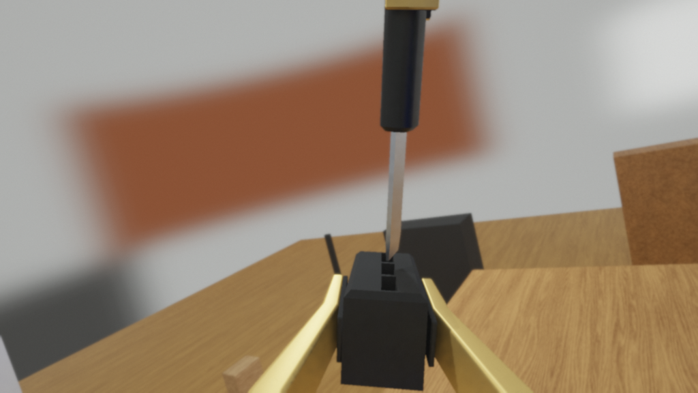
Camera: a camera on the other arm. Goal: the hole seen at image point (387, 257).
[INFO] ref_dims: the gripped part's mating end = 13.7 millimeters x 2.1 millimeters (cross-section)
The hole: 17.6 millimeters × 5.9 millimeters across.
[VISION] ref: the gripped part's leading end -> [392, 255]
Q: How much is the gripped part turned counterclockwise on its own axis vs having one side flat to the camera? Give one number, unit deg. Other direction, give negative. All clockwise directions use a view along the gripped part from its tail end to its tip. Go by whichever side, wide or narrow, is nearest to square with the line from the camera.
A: -18.5
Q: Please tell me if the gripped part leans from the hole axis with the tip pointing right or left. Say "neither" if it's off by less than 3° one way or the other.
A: neither
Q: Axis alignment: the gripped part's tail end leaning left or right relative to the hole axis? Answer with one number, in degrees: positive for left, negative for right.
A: -0.4
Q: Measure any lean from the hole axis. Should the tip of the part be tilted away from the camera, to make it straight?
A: No
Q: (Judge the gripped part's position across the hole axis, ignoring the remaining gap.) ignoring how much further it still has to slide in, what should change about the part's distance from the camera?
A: make it farther
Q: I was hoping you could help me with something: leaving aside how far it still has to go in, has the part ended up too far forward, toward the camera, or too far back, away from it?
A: forward
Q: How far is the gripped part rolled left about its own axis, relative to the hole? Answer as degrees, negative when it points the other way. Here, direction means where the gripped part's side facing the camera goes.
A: +20.8
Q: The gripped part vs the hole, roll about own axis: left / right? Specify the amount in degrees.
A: left, 20.8°
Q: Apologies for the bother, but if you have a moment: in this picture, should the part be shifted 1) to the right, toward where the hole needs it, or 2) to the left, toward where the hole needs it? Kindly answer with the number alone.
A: 2
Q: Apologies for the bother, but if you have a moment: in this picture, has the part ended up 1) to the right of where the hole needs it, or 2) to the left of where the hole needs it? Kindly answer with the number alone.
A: 1
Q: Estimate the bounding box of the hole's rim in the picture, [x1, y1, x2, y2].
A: [381, 252, 394, 262]
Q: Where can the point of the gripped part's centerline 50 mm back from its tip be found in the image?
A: [398, 143]
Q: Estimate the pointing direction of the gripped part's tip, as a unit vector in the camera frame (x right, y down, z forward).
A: [-0.02, 0.95, 0.30]
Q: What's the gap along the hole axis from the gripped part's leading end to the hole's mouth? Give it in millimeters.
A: 5 mm
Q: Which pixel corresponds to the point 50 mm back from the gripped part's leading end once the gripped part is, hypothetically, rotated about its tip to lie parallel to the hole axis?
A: [397, 141]
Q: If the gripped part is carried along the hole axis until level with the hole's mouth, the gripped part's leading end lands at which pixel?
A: [391, 265]
